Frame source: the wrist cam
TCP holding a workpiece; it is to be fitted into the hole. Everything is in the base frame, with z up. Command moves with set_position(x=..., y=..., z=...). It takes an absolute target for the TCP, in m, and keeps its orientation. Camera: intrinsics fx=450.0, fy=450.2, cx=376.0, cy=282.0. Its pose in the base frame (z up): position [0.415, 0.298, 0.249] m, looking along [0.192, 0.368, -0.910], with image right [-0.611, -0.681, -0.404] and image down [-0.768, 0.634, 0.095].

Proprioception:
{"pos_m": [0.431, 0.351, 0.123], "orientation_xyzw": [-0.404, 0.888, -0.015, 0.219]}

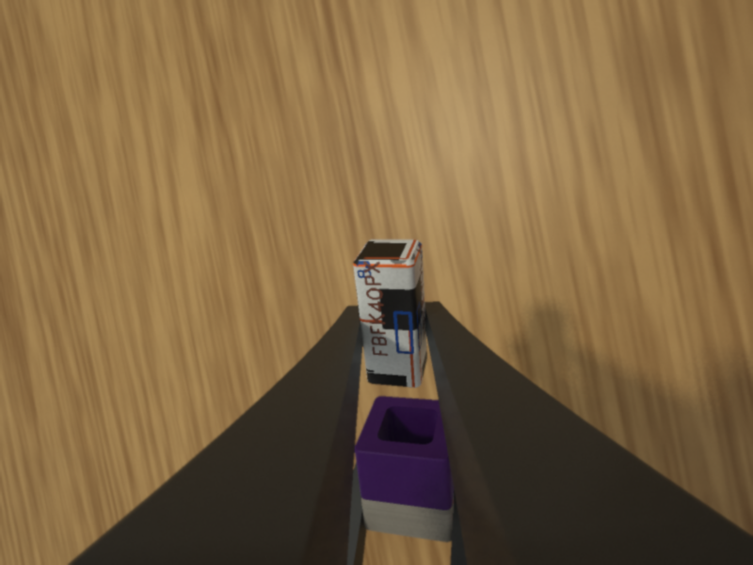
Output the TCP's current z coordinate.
0.123
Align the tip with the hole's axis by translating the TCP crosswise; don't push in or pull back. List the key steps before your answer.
Now at [0.431, 0.351, 0.123]
Move by [0.003, 0.000, -0.008]
x: 0.431 + 0.003 = 0.434
y: 0.351 + 0.000 = 0.351
z: 0.123 - 0.008 = 0.115
Answer: set_position(x=0.434, y=0.351, z=0.115)
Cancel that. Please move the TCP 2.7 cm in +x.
set_position(x=0.458, y=0.351, z=0.123)
